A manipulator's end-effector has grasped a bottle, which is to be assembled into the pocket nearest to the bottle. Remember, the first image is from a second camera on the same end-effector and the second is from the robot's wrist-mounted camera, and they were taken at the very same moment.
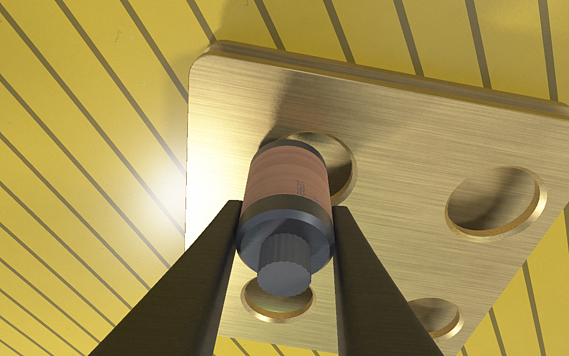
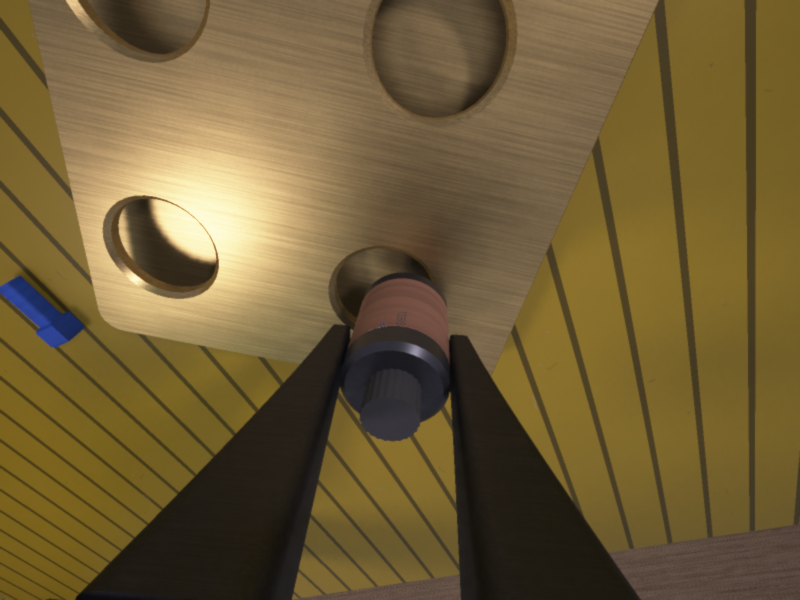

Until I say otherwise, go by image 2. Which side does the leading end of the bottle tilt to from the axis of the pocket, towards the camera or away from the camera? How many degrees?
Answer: 2.5° away
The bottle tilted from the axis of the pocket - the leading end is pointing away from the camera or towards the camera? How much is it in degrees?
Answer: 2.5° away
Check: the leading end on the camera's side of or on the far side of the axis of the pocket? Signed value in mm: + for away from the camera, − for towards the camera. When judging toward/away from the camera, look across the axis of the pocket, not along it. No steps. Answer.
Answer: 2.9
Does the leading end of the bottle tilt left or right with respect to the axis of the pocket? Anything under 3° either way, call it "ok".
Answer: ok
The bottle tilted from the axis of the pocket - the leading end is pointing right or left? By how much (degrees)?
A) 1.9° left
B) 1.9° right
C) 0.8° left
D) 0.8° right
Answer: B
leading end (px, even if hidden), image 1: (288, 170)
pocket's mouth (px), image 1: (308, 174)
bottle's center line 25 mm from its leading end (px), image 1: (286, 206)
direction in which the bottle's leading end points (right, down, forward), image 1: [0.02, -0.57, 0.82]
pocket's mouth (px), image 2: (383, 296)
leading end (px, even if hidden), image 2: (404, 308)
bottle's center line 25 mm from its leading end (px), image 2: (400, 344)
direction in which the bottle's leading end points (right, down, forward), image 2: [0.08, -0.49, 0.87]
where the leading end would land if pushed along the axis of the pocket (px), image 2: (405, 304)
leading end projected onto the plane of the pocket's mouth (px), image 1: (288, 167)
